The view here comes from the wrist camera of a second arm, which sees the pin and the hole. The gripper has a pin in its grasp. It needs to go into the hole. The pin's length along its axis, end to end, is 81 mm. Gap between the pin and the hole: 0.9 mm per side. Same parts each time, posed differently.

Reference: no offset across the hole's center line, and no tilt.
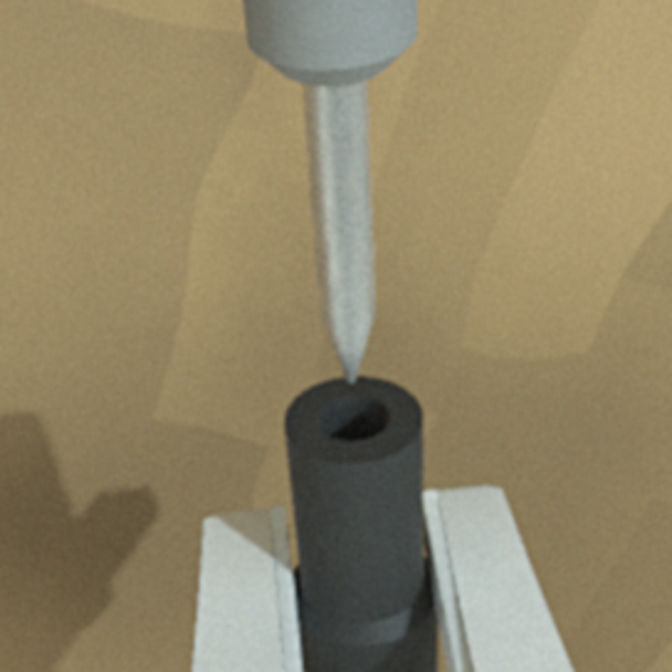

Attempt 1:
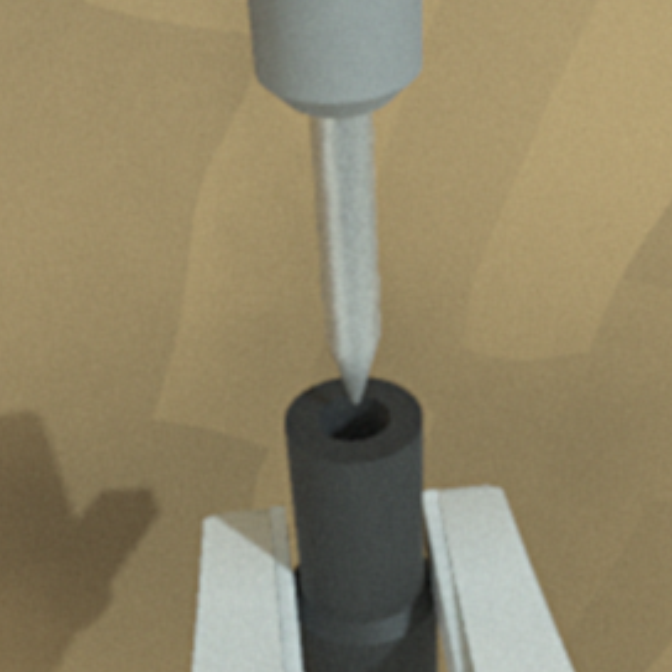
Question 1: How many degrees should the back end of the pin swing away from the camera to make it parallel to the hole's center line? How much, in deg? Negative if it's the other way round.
0
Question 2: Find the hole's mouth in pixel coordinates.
x=353, y=417
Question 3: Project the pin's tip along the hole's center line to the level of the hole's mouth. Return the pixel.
x=356, y=417

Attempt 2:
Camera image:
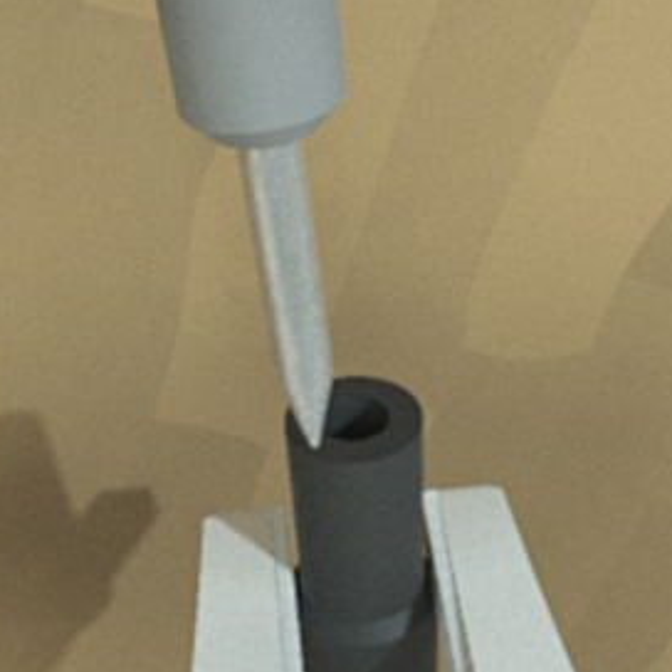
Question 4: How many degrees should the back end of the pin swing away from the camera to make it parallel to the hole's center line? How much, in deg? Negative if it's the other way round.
-4
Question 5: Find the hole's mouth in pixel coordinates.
x=353, y=417
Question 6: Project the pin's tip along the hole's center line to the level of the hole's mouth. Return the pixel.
x=316, y=455

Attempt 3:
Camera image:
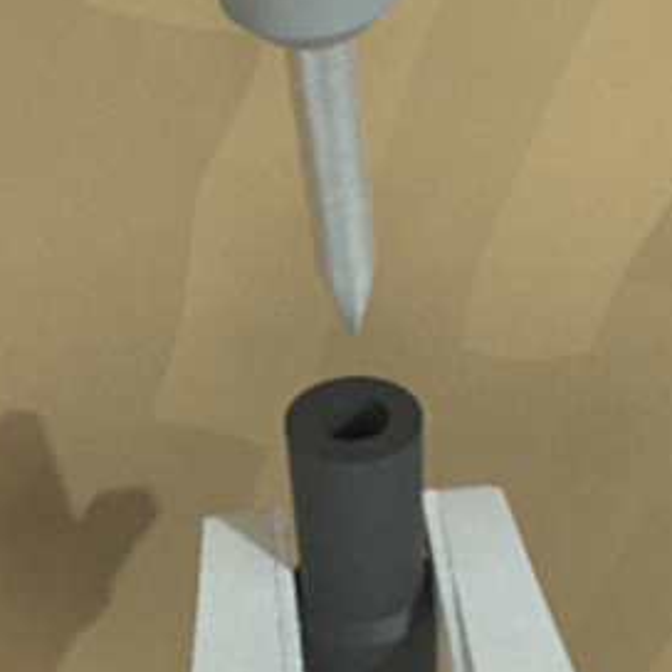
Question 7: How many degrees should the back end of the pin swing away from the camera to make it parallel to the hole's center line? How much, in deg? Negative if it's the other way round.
9
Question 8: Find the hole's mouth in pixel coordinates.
x=353, y=417
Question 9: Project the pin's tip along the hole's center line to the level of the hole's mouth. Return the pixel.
x=359, y=421

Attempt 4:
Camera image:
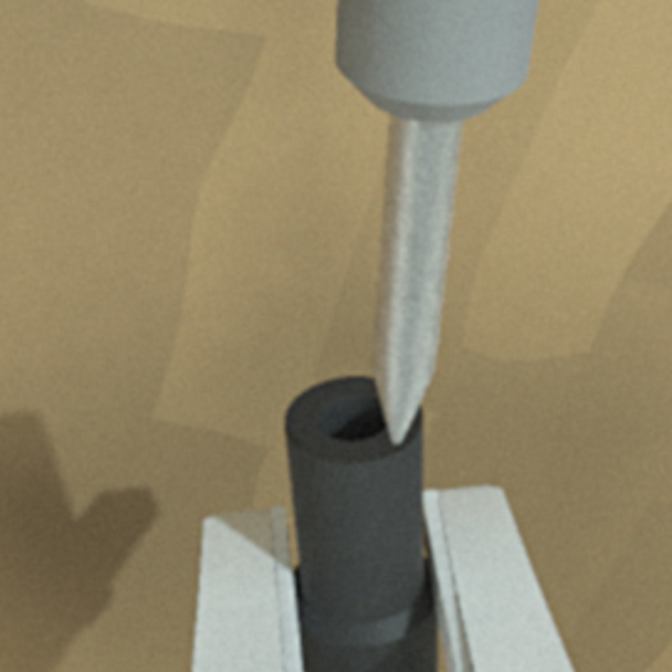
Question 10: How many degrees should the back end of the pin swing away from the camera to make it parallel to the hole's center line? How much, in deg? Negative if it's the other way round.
0
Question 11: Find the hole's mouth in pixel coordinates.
x=353, y=417
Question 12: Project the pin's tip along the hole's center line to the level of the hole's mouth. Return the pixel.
x=398, y=502

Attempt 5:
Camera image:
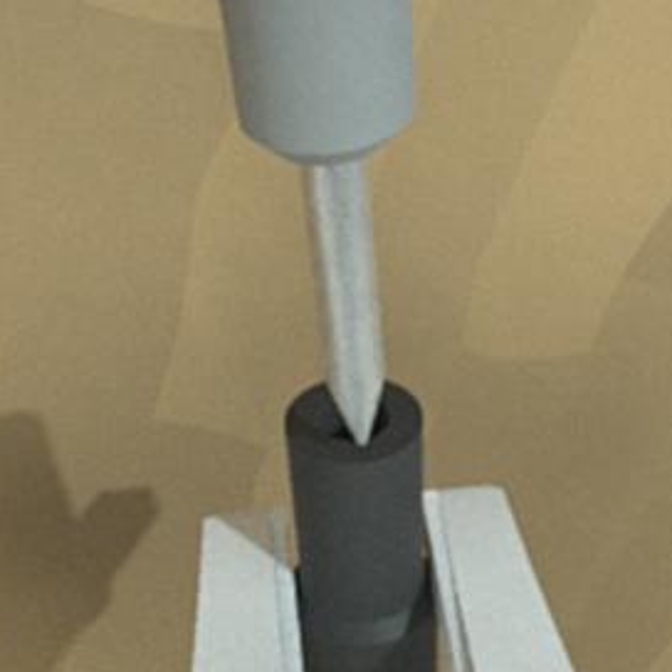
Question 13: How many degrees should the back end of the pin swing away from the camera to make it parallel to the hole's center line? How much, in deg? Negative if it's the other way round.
2
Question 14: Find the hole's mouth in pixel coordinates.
x=353, y=417
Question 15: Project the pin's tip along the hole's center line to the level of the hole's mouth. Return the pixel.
x=362, y=461

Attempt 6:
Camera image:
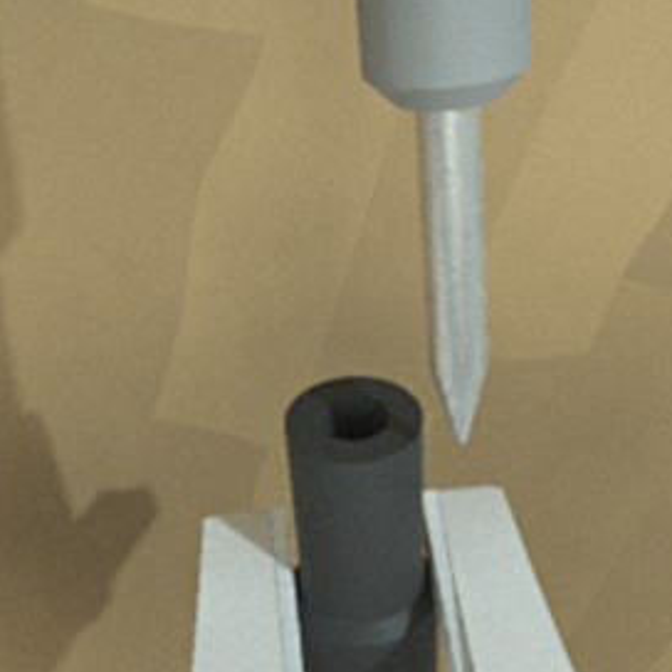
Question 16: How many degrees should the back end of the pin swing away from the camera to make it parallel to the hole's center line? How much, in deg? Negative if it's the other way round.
-11
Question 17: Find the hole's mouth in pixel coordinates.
x=353, y=417
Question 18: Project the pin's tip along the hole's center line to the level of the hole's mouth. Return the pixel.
x=461, y=463

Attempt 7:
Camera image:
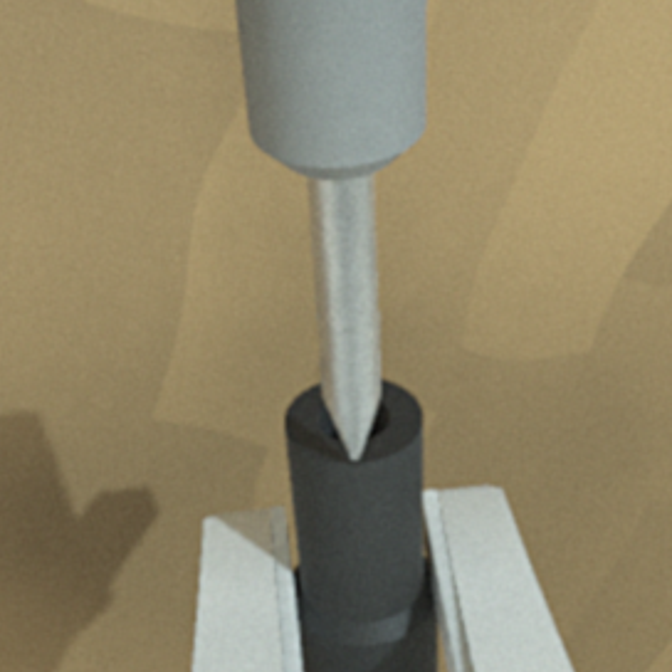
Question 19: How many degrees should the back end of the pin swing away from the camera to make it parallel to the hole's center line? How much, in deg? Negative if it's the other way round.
1
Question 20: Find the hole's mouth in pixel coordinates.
x=353, y=417
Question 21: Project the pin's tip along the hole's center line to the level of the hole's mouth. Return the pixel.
x=355, y=466
